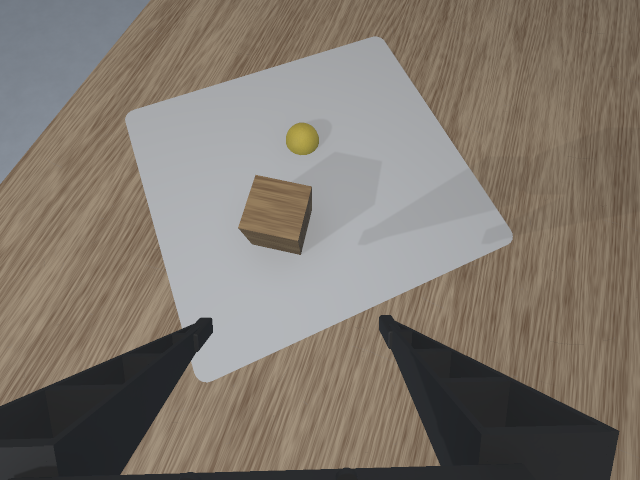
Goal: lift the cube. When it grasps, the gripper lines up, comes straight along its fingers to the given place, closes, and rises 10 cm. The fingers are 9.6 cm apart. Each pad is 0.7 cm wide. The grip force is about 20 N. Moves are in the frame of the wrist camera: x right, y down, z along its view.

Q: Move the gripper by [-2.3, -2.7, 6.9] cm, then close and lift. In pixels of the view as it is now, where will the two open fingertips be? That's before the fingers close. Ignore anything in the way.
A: [218, 266] and [332, 265]

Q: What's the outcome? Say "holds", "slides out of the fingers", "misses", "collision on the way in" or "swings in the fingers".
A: misses
